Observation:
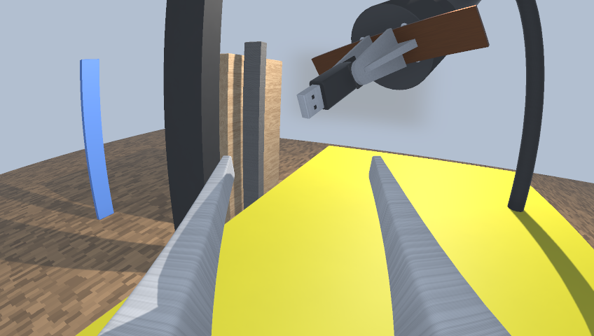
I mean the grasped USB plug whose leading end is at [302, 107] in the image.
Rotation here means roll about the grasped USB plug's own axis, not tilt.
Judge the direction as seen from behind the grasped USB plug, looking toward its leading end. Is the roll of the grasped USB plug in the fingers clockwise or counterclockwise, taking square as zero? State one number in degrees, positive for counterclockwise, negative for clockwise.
18
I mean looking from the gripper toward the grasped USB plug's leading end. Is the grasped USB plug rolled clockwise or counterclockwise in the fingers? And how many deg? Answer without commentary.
counterclockwise, 18°
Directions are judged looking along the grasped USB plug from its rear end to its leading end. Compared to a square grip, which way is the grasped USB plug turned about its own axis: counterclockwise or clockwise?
counterclockwise
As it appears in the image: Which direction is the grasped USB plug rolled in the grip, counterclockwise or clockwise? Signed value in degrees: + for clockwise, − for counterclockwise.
18
